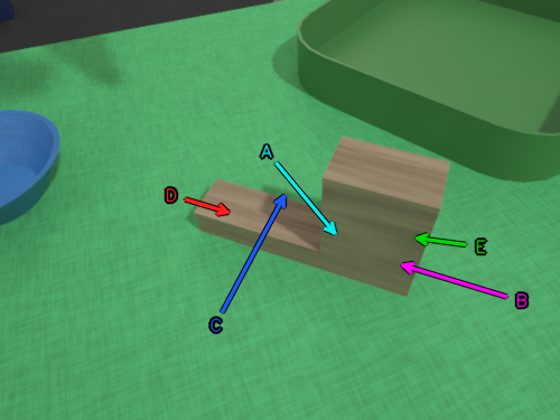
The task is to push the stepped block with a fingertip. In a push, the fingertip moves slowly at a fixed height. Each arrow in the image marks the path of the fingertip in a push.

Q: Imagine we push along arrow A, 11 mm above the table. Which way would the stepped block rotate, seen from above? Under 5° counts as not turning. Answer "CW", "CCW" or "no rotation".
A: CCW
